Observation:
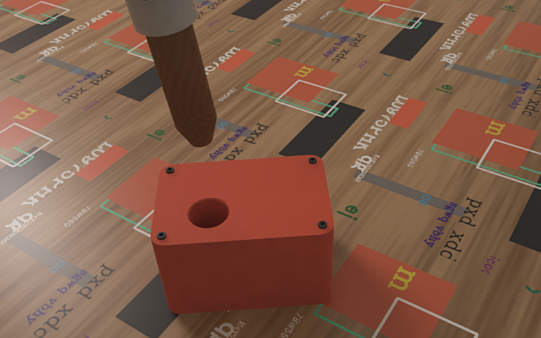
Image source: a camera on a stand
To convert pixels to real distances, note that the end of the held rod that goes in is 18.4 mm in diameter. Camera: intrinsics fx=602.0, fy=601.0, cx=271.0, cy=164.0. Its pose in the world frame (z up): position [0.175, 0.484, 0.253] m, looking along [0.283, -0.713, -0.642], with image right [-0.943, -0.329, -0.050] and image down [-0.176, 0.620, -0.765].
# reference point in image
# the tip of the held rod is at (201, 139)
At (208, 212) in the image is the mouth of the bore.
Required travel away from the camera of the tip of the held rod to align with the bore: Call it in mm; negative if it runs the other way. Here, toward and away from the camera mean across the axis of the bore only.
-3

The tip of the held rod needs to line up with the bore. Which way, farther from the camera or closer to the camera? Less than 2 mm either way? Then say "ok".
closer

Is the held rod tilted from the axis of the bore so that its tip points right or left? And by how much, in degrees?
5.9 degrees right

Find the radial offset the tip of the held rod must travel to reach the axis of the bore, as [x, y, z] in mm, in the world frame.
[0.2, 3.8, 0.0]

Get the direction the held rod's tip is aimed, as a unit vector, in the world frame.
[-0.08, -0.07, -0.99]

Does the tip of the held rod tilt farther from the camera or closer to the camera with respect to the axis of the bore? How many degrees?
1.2 degrees farther

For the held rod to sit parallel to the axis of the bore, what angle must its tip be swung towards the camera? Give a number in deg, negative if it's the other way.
1.2

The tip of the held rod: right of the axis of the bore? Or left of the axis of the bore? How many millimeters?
2 mm right

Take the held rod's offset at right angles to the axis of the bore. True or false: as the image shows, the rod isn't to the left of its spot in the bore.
True

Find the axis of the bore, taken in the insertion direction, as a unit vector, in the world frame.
[0.00, 0.00, -1.00]

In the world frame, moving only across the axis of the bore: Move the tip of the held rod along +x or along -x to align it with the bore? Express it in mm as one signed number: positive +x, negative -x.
0
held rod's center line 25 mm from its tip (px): (188, 93)
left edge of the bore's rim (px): (188, 216)
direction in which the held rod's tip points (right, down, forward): [0.15, 0.73, 0.67]
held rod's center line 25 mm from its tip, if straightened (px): (194, 92)
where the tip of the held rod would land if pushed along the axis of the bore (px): (212, 207)
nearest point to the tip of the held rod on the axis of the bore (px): (197, 144)
